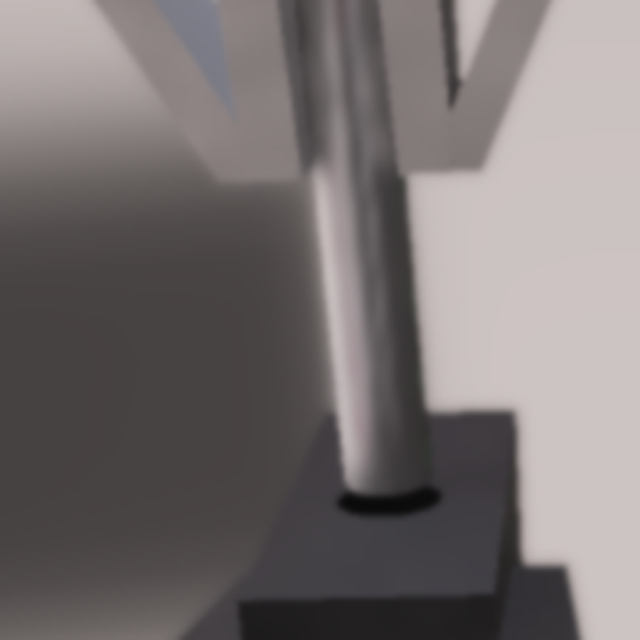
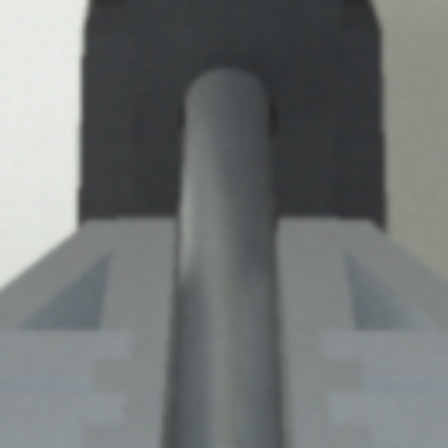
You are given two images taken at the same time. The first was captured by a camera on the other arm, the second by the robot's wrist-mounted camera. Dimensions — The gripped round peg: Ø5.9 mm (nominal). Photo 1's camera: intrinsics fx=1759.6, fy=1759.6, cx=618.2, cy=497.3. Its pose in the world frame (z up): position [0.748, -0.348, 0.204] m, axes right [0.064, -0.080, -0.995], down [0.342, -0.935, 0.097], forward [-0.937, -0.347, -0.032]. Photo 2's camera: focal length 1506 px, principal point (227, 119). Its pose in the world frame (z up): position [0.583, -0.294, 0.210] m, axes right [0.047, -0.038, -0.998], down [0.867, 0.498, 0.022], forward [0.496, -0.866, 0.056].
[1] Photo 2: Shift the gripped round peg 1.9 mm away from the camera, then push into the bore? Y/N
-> No. Swing the gripped round peg's back end 2 degrees towards the camera, pivoting on its tip. Then make that move, and slide it straight in.
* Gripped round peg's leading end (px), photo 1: (390, 483)
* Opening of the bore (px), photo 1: (389, 499)
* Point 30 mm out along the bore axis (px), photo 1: (357, 33)
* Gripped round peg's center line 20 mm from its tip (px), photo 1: (361, 188)
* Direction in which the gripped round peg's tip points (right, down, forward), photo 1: [0.04, 0.92, 0.38]
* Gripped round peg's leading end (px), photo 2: (227, 101)
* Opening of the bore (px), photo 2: (228, 121)
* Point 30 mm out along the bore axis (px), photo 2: (241, 393)
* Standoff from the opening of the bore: 0.5 mm
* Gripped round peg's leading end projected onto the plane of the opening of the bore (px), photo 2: (227, 98)
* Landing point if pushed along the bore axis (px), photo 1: (390, 489)
